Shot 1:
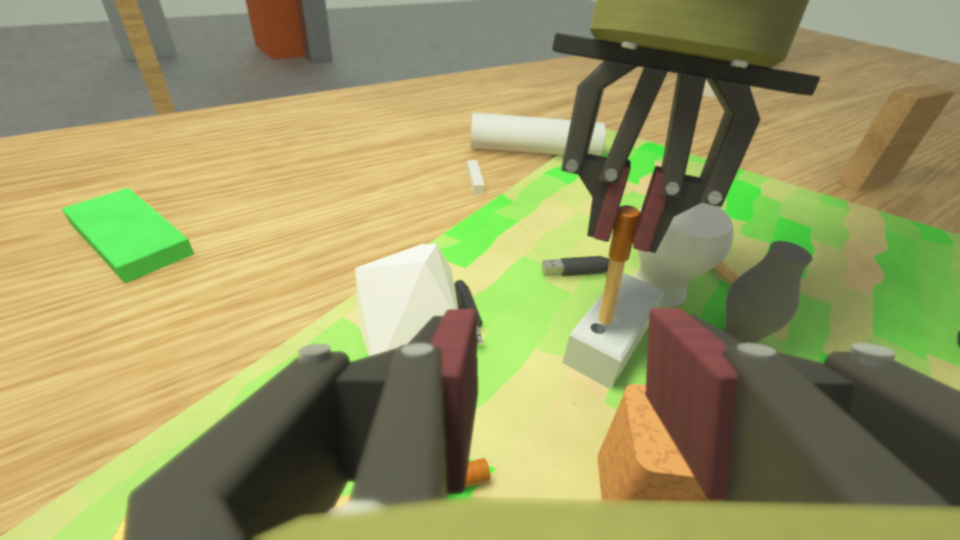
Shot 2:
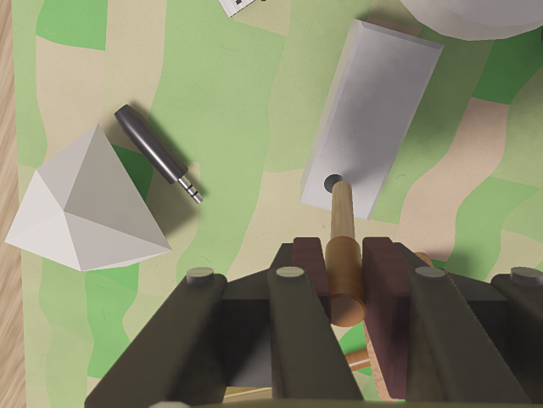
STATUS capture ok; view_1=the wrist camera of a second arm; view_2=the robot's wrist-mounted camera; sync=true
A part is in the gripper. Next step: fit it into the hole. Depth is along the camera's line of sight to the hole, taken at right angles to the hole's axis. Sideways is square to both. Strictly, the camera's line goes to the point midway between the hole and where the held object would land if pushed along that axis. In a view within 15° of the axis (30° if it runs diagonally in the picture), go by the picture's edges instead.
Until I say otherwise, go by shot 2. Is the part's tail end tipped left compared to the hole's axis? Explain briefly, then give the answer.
Leading end at (342, 190)
50 mm back along its center line: (343, 281)
If it were straight, that would be at (360, 282)
The difference has a component of 16.7 px left
At about 4.49 px/mm, that's 16.7 / 4.49 = 3.7 mm
Its tail end leans asin(3.7 / 50) = 4° that way, so its leading end points right
Answer: yes
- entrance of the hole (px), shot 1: (597, 328)
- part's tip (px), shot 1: (605, 319)
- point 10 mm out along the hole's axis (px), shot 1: (602, 313)
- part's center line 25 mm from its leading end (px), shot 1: (613, 278)
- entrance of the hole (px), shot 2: (334, 184)
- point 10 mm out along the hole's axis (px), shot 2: (336, 196)
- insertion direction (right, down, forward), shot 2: [0.07, -0.45, 0.89]
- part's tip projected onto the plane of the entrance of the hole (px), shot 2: (340, 182)
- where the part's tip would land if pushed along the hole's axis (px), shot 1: (602, 328)
